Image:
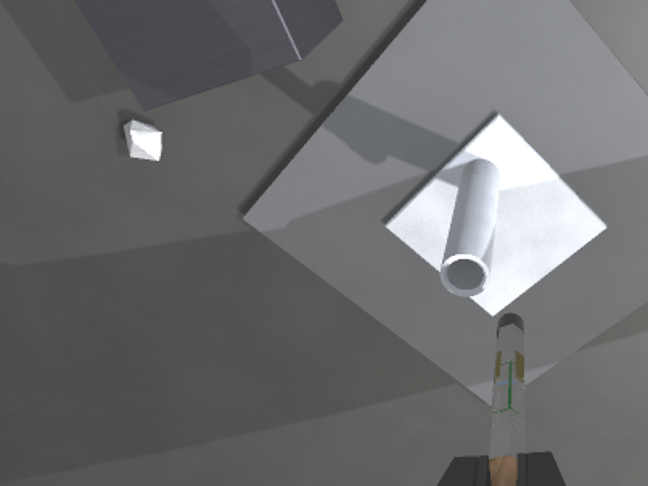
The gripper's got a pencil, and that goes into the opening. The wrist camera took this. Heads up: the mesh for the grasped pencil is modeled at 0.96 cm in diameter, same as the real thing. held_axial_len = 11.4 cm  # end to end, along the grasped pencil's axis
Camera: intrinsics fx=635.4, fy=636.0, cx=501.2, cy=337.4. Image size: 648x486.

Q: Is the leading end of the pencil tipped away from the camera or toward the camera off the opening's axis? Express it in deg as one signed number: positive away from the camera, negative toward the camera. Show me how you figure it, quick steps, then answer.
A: If it were straight, the pencil would be seen about 37° from end-on
It's seen about 20° from end-on
Its back end leans 37 - 20 = 17° toward the camera, so its leading end points away from the camera
Answer: 17
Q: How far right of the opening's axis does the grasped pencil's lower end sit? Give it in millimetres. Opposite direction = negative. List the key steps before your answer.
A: Leading end at (510,324), opening at (465,276)
Gap along the axis ≈ 3.3 mm
Pushed straight in, it lands at (511,319)
Its miss has a component of 50.3 px right
Scale that way ≈ 2.82 px/mm
Offset = 50.3 / 2.82 = 17.8 mm
Answer: 17.8
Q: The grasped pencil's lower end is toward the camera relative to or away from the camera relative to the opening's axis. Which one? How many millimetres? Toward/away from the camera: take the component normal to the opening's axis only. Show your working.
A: Leading end at (510,324), opening at (465,276)
Gap along the axis ≈ 3.3 mm
Pushed straight in, it lands at (511,319)
Its miss has a component of 38.1 px away from the camera
Scale that way ≈ 2.32 px/mm
Offset = 38.1 / 2.32 = 16.4 mm
Answer: Away, 16.4 mm
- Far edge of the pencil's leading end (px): (509,334)
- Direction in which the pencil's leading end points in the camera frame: [0.03, -0.37, 0.93]
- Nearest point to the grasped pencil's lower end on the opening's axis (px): (464,281)
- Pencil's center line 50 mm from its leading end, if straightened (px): (505,425)
